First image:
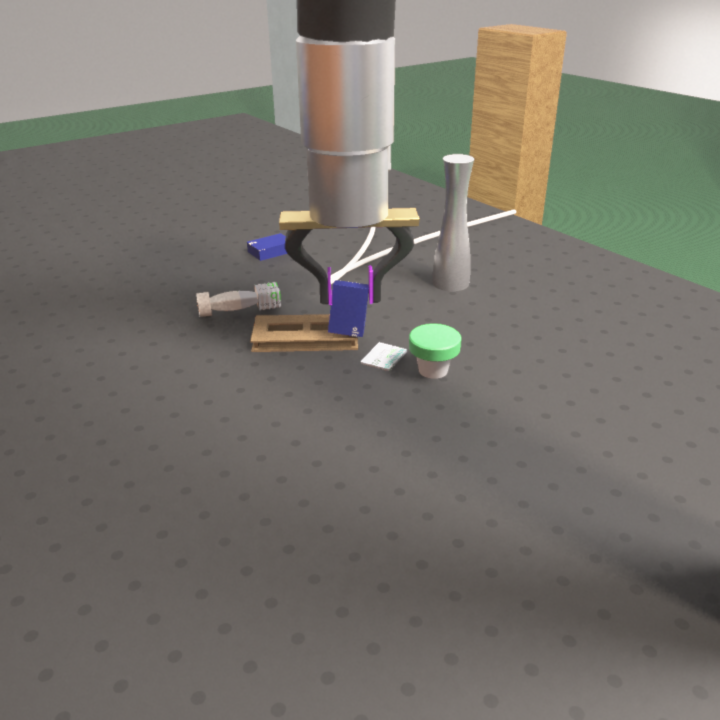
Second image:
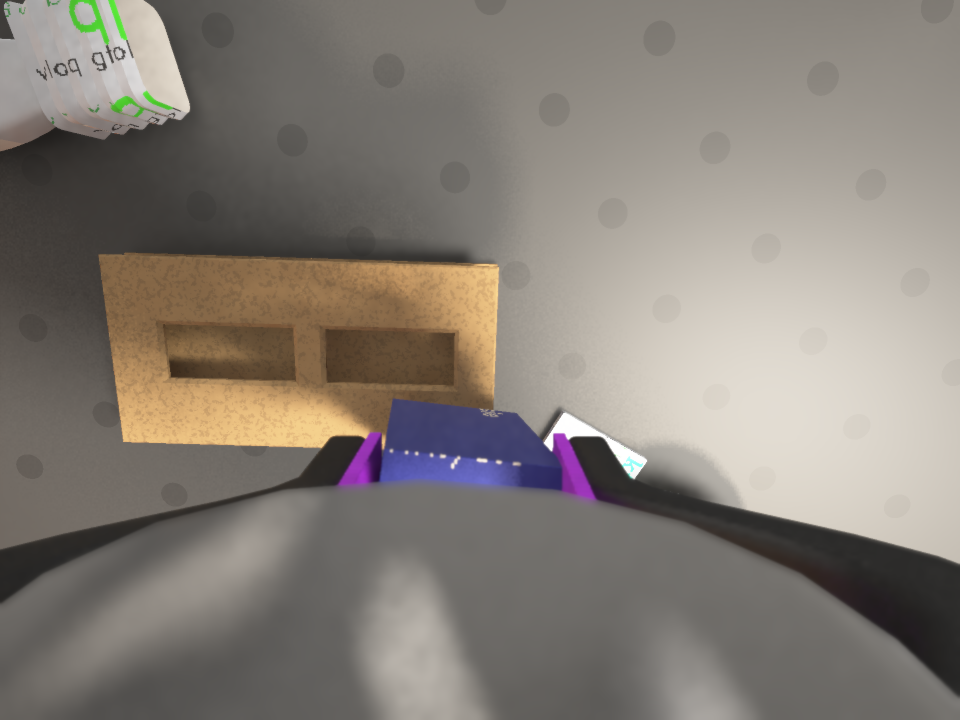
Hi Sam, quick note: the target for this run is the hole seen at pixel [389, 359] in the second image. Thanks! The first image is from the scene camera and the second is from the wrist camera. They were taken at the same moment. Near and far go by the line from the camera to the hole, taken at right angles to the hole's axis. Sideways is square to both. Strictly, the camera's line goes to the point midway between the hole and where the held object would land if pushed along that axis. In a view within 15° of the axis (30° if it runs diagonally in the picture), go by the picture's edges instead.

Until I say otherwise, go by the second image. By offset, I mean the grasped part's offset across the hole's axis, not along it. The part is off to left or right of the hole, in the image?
Right
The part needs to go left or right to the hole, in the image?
Left
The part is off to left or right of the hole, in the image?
Right
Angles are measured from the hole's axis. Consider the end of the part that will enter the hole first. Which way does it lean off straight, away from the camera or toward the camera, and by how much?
Away from the camera, 9°
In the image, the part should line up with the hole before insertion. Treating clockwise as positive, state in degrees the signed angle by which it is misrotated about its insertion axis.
+7°
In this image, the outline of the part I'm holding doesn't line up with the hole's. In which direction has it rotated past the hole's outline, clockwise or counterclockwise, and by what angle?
Clockwise, 7°.
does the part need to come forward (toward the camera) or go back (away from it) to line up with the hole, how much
forward, 10 mm
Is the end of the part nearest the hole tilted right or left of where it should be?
left
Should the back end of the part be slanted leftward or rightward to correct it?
It should be slanted leftward.
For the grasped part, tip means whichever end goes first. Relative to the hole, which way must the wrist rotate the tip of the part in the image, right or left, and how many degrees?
Right, 4 degrees
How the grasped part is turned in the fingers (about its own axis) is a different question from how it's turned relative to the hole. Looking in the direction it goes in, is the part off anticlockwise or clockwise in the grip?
clockwise
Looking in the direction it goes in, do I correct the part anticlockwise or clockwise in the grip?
anticlockwise
